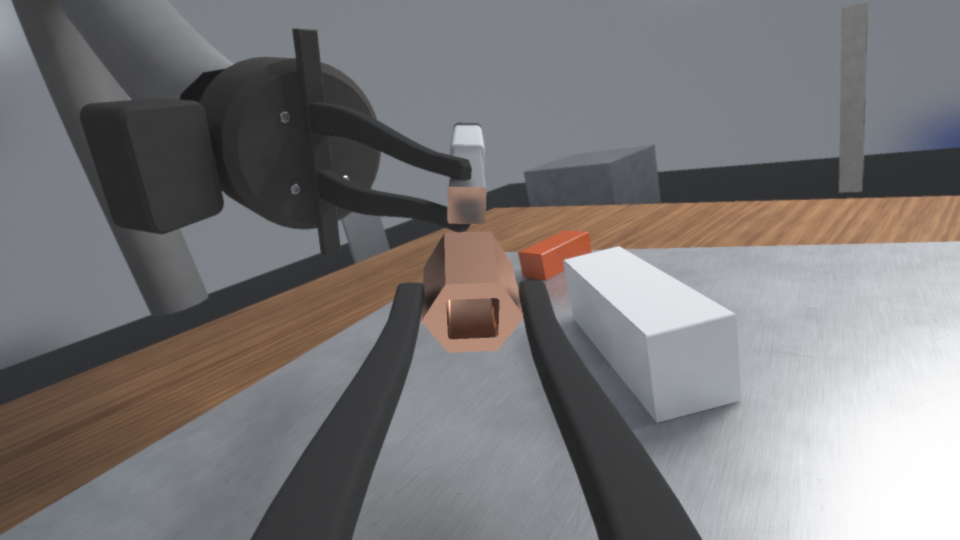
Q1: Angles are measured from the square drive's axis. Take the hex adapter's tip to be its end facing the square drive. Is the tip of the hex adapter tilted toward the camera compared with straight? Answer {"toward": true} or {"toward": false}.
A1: {"toward": true}

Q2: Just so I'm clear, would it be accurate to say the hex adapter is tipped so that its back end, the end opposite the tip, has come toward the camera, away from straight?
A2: No

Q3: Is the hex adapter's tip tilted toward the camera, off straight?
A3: Yes.

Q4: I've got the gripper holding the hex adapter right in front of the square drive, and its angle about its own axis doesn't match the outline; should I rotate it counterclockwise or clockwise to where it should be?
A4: Rotate it 2° clockwise.

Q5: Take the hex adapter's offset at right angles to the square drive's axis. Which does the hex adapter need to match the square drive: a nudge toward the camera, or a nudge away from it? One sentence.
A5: It needs a nudge toward the camera.

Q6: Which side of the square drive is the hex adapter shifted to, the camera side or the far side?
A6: The far side, 10.6 mm.

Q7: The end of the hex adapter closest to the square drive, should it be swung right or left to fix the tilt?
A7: It should be swung right.

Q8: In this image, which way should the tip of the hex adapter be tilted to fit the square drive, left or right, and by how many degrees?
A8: Right, 3 degrees
